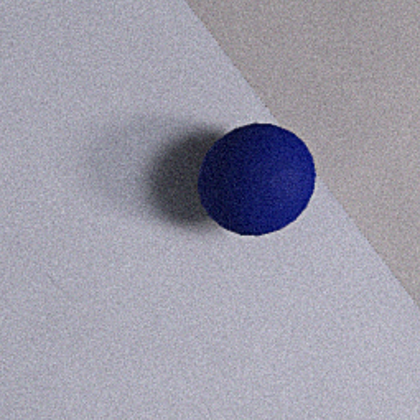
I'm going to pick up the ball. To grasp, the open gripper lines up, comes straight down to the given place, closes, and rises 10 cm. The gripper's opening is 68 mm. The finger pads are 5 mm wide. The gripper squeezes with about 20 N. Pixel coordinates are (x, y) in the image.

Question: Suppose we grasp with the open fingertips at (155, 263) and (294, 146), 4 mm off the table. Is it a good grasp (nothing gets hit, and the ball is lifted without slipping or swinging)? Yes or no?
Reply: Yes
